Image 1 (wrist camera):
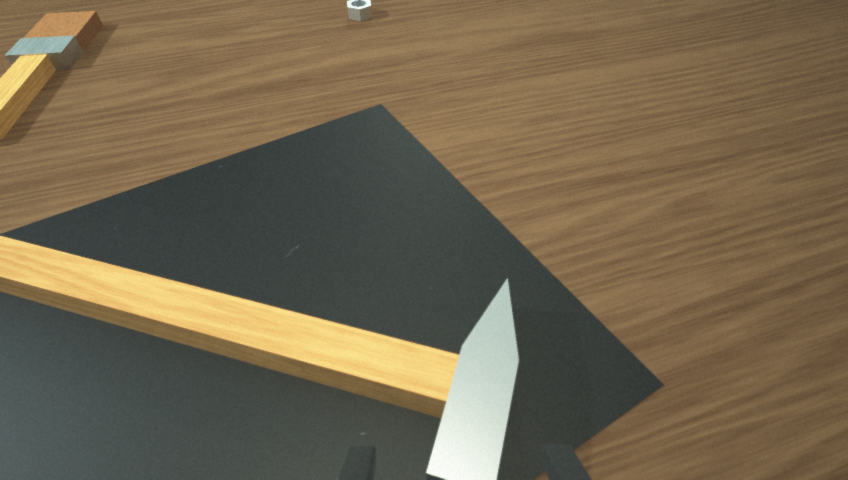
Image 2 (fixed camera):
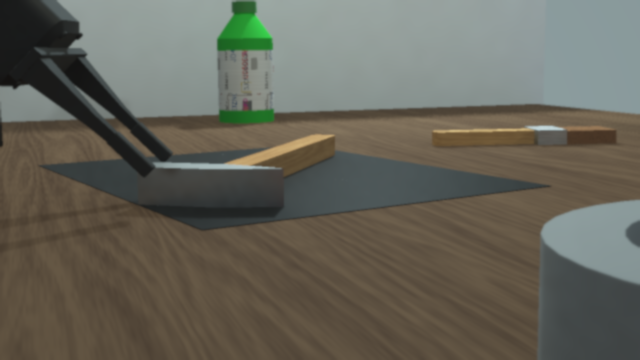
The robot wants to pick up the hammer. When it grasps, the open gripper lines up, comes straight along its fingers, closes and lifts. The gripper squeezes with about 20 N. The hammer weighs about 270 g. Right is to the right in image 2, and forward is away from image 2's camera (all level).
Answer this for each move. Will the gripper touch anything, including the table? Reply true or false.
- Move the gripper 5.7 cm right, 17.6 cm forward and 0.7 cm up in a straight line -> true
